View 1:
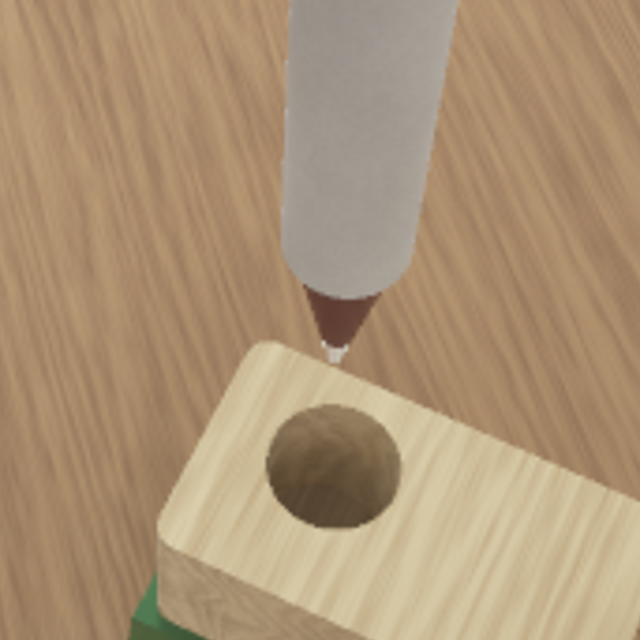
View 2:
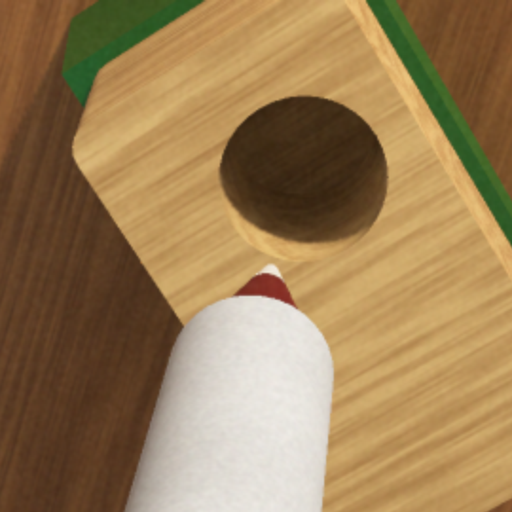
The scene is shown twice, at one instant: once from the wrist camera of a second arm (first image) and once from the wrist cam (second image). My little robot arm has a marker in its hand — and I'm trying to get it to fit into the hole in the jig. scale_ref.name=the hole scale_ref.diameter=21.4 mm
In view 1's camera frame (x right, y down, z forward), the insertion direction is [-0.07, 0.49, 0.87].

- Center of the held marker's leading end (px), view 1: (334, 358)
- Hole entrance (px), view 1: (334, 466)
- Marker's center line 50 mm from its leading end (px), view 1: (355, 164)
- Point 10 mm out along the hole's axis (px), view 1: (339, 439)
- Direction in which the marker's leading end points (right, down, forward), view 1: [-0.02, 0.46, 0.89]
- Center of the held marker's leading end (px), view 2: (270, 271)
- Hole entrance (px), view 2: (303, 180)
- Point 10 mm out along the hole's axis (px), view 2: (303, 201)
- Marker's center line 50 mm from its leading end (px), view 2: (238, 439)
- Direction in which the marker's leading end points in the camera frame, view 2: [0.11, -0.41, 0.90]
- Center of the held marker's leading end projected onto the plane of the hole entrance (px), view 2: (271, 176)
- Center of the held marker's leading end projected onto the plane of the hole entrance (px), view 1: (311, 476)

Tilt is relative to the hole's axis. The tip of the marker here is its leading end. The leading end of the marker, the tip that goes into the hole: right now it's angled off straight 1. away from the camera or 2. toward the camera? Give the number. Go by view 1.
1

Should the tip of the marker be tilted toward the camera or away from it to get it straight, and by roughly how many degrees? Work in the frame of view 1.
Toward the camera, 2°

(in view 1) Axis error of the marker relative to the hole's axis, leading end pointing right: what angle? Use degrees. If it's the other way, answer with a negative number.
2

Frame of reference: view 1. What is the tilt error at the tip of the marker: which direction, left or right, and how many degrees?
Right, 2°

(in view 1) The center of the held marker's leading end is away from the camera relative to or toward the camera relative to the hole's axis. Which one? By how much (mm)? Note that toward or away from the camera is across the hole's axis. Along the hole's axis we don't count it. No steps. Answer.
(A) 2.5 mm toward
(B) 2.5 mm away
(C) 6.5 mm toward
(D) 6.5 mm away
A

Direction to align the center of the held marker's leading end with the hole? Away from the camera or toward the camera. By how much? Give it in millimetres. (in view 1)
Away, 2.5 mm

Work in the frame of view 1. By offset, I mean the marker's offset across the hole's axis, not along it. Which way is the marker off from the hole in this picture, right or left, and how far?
Left, 3.2 mm

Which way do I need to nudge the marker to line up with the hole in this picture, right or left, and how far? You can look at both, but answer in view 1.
Right, 3.2 mm

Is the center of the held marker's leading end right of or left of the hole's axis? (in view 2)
Left

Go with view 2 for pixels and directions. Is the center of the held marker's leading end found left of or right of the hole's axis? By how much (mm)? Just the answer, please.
Left, 4.0 mm

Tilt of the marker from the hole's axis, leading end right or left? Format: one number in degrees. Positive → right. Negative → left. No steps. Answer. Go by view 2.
3

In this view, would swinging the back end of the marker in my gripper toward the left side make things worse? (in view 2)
Yes
